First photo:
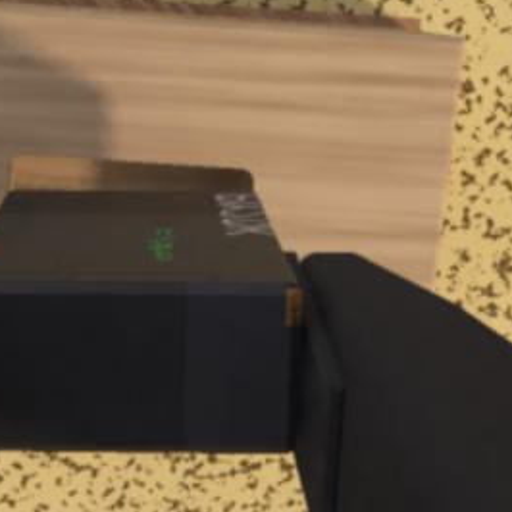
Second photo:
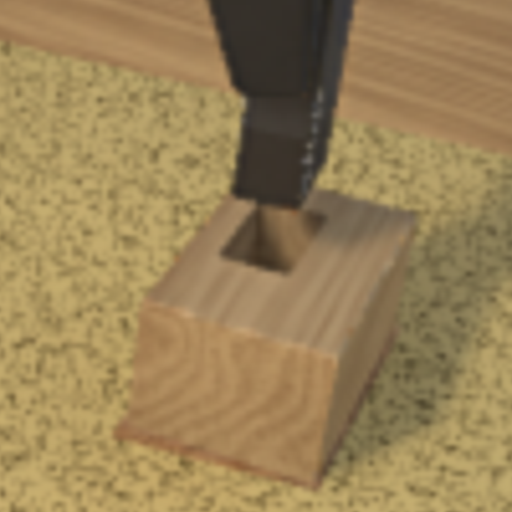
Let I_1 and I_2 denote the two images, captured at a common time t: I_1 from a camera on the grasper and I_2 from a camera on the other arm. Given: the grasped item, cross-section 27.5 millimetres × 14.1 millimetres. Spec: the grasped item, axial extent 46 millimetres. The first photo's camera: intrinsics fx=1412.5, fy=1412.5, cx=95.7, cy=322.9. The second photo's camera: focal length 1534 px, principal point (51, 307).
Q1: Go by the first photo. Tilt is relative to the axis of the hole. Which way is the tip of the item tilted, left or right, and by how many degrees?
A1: Right, 3 degrees
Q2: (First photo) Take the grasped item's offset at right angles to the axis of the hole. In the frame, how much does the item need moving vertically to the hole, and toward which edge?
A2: 0.7 mm, toward the top edge
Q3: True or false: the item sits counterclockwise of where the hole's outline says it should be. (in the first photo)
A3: True.
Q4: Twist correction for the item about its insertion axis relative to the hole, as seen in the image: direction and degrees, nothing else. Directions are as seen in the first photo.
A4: clockwise 4°
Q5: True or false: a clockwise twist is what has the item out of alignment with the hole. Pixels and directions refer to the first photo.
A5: False
